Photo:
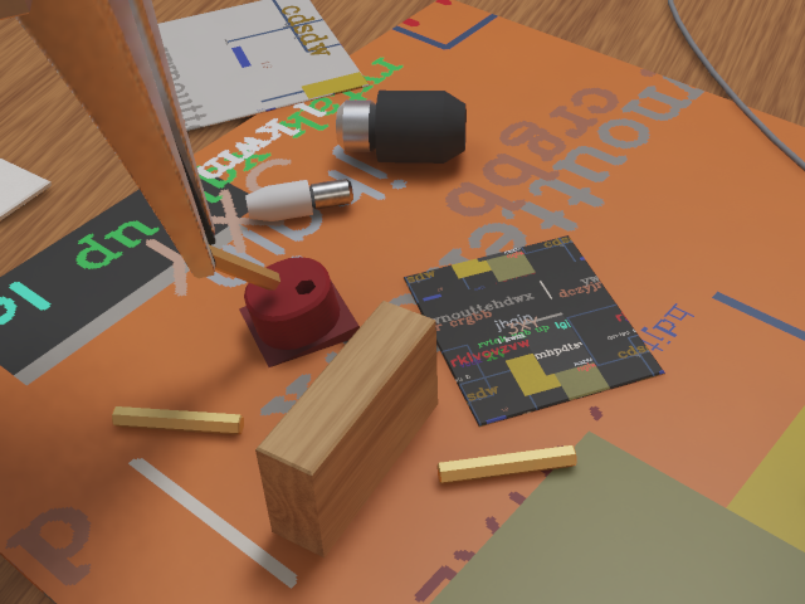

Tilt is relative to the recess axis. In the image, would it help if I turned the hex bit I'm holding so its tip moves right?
No
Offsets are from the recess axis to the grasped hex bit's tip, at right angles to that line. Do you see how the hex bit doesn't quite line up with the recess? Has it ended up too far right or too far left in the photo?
It's ended up too far left.
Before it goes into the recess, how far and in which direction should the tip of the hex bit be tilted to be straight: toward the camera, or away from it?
17.0° toward the camera
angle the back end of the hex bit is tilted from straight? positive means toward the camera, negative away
+17.0°
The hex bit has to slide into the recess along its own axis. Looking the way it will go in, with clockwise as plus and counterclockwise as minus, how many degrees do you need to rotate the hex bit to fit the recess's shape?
-17.7°
